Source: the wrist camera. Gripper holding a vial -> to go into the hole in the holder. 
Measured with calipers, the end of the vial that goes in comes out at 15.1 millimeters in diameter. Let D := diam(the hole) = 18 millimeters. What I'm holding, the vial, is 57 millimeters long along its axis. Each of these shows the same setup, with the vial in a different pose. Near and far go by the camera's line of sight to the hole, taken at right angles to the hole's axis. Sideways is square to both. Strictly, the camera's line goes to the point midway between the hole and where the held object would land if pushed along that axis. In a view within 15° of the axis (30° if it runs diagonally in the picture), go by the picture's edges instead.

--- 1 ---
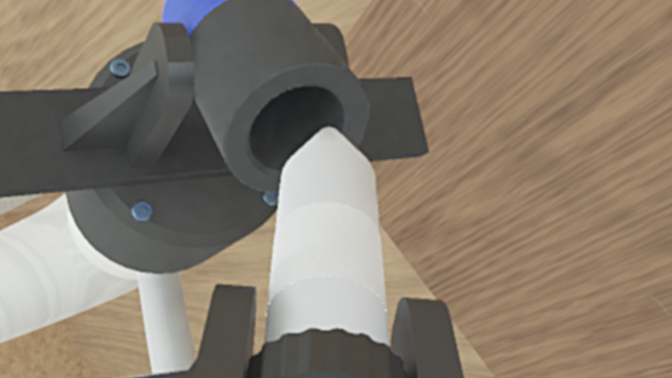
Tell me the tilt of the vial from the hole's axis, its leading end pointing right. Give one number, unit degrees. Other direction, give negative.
18.7
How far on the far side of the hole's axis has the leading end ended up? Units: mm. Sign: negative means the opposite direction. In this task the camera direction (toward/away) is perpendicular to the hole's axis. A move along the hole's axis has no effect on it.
3.7
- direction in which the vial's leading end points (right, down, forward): [0.02, -0.61, 0.80]

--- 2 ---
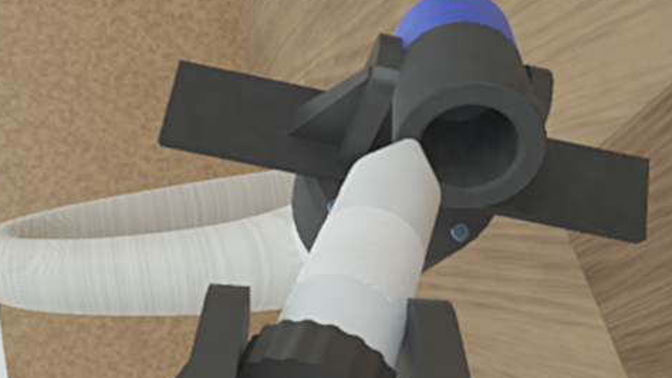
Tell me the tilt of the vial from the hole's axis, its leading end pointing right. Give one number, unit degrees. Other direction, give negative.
12.1
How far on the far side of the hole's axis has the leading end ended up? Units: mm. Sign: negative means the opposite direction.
-4.2
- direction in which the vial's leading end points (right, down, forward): [0.30, -0.56, 0.77]

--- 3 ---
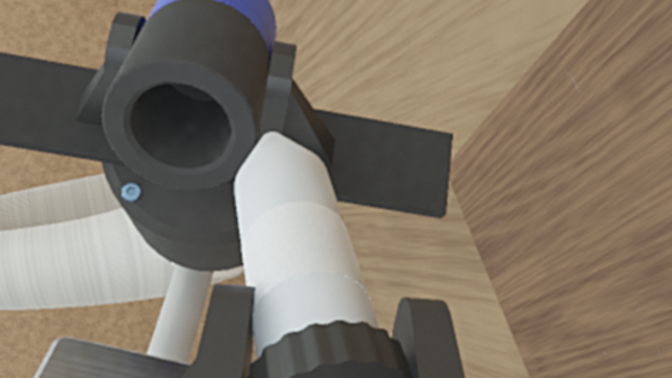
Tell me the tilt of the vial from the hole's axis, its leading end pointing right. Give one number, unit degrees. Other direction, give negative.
-10.8
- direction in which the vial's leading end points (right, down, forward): [-0.18, -0.58, 0.80]

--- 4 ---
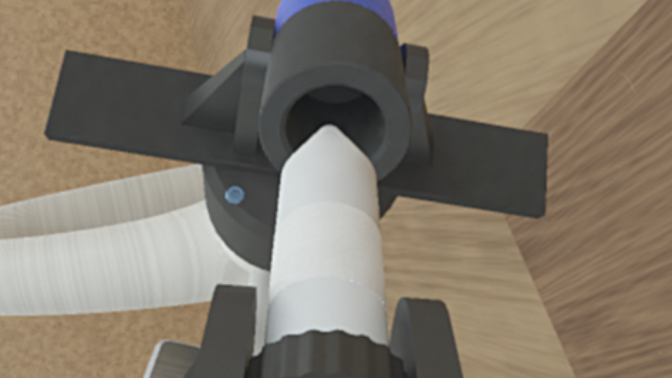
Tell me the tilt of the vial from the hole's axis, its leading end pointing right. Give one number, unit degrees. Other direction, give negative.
0.0
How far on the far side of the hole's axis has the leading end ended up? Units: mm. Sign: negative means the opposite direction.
-0.1
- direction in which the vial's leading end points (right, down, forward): [0.02, -0.61, 0.79]

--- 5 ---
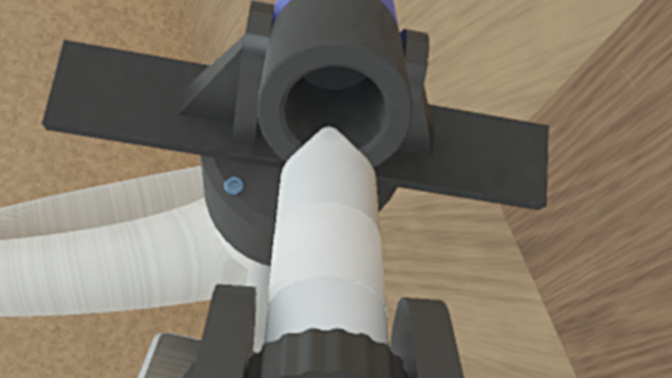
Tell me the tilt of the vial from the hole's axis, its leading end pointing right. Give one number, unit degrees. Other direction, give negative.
0.0
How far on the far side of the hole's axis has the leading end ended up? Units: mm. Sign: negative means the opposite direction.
3.4
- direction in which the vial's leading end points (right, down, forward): [0.02, -0.61, 0.80]
